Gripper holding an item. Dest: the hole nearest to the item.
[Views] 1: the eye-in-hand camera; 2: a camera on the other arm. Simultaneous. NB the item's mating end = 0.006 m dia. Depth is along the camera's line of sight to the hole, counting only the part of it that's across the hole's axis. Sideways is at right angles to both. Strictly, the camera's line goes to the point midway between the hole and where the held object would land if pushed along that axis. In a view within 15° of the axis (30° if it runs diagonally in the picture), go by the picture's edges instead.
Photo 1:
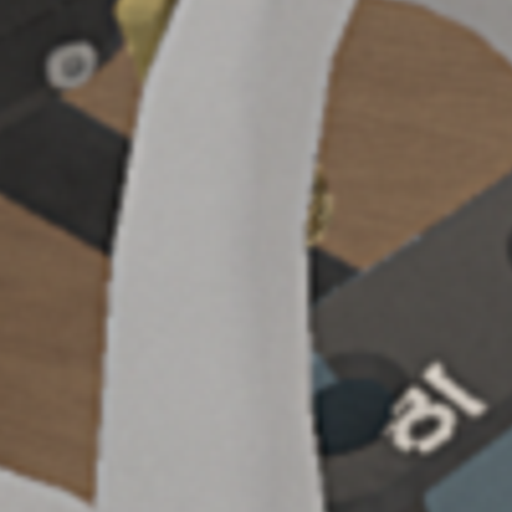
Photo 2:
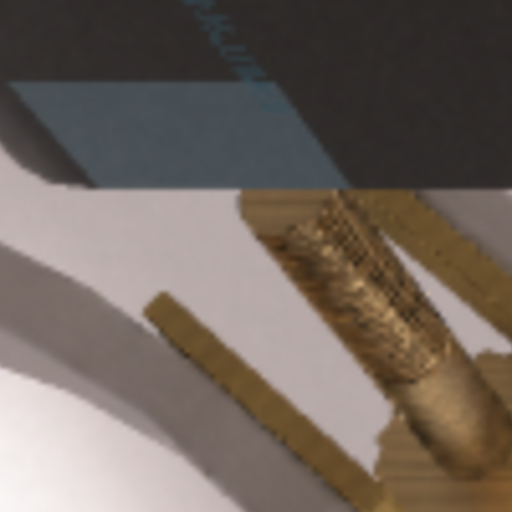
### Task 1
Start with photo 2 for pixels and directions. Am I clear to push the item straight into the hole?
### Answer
Yes. It's lined up and straight, so slide it straight in.
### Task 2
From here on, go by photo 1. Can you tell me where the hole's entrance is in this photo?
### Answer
(341, 403)
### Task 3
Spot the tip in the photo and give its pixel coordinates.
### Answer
(284, 224)
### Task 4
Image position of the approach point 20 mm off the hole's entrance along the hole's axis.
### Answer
(273, 187)
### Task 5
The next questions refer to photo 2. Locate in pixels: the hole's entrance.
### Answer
(176, 45)
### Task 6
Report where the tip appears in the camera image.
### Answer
(286, 190)
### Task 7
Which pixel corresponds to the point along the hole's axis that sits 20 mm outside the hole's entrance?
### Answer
(305, 215)
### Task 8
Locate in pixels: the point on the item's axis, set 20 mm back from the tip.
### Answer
(396, 336)
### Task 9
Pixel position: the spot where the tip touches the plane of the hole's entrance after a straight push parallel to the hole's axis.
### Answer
(176, 45)
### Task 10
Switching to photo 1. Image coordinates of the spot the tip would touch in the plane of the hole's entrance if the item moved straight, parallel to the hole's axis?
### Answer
(341, 403)
